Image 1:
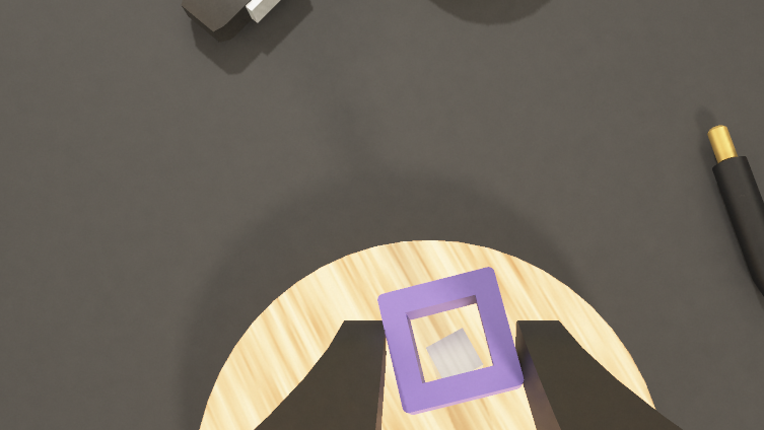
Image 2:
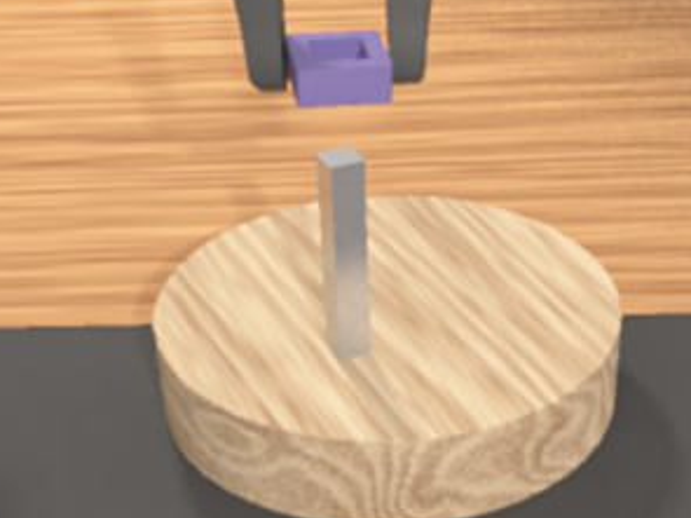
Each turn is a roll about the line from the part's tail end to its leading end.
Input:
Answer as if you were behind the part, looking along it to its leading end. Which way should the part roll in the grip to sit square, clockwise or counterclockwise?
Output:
clockwise
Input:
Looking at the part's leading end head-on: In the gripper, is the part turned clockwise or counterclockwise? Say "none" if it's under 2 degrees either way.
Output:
clockwise
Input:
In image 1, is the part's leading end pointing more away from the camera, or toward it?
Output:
away
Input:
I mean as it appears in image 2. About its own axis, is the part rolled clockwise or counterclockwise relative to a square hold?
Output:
counterclockwise
